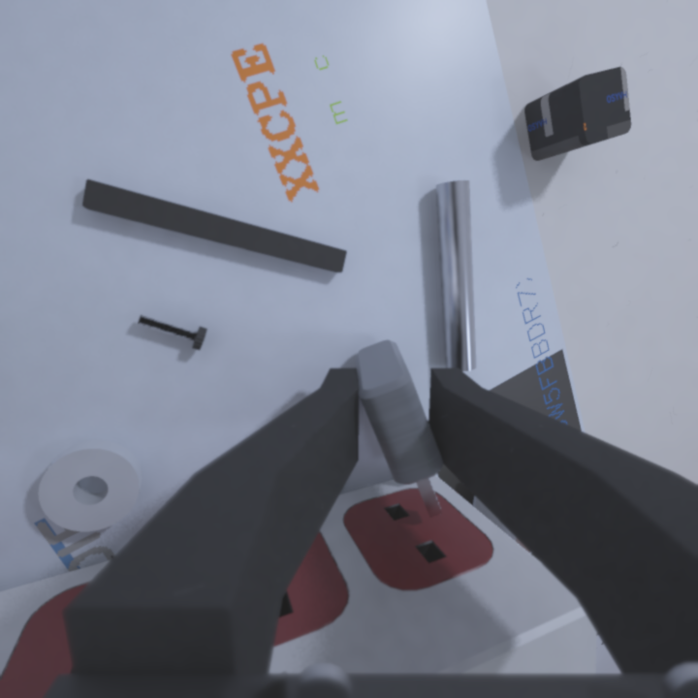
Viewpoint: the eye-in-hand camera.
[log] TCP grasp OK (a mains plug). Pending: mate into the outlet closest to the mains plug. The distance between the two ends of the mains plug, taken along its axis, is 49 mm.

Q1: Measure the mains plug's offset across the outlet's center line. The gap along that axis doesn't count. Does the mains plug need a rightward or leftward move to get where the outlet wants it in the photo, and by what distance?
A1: Leftward, 5.9 mm
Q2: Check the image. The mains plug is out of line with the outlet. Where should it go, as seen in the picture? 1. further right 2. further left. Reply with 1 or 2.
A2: 2
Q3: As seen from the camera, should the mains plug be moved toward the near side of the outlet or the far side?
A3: near
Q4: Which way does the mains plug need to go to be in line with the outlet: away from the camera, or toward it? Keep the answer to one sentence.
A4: It needs to go toward the camera.
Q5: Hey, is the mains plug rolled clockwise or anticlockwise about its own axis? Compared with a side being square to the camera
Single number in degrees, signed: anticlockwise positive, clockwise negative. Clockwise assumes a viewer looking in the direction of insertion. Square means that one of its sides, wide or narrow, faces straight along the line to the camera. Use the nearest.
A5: -2
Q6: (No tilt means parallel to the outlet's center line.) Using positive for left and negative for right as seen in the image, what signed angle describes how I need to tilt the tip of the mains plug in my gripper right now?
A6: 15°
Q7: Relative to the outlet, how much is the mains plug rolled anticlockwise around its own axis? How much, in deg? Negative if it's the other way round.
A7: -20
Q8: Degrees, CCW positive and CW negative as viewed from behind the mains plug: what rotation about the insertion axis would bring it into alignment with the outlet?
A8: 20°
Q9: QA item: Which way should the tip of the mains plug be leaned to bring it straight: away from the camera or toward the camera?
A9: The tip should be leaned 6° toward the camera.
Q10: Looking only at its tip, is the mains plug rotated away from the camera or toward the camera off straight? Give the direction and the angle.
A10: Away from the camera, 6°
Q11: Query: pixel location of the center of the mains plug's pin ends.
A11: [427, 489]
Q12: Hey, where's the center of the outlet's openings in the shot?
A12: [412, 530]
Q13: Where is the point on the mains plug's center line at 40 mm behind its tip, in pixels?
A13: [387, 386]
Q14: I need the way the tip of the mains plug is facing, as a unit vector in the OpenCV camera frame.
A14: [0.36, 0.89, 0.27]
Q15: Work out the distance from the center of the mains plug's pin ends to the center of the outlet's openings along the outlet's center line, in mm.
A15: 5.4 mm
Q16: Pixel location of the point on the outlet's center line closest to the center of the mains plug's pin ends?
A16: [411, 514]
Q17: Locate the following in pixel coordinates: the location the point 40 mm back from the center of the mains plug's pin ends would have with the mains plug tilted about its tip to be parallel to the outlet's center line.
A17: [420, 375]
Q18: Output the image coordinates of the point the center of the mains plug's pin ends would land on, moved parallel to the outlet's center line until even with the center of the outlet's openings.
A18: [428, 503]
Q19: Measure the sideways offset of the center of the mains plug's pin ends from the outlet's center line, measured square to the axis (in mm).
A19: 15.4 mm
